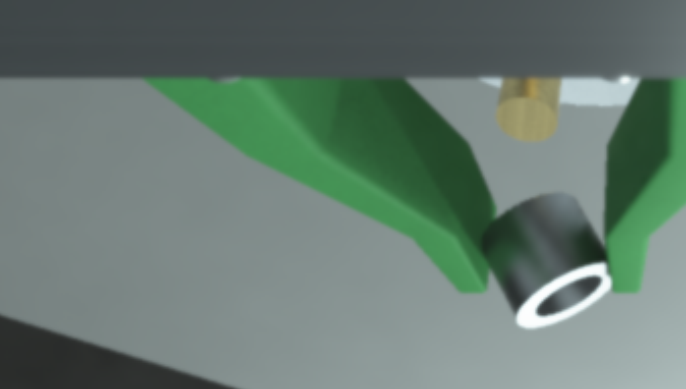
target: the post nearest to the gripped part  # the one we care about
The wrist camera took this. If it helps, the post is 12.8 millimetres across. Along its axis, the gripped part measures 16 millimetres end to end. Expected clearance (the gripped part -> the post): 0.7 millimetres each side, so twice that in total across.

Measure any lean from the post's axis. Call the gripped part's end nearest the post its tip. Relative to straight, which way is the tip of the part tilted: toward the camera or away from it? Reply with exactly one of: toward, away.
toward
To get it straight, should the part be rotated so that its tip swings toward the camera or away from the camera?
Away from the camera
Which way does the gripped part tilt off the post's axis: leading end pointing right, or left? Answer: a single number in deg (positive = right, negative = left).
-31.7
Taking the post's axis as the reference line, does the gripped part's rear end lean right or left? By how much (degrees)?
31.7° right
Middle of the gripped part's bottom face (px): (529, 225)
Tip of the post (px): (526, 120)
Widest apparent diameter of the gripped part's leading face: 109 px
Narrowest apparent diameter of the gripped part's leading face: 48 px
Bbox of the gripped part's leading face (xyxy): [479, 191, 577, 257]
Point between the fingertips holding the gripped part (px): (552, 247)
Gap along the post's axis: 27.3 mm
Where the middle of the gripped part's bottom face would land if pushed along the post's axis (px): (542, 120)
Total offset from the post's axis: 3.2 mm
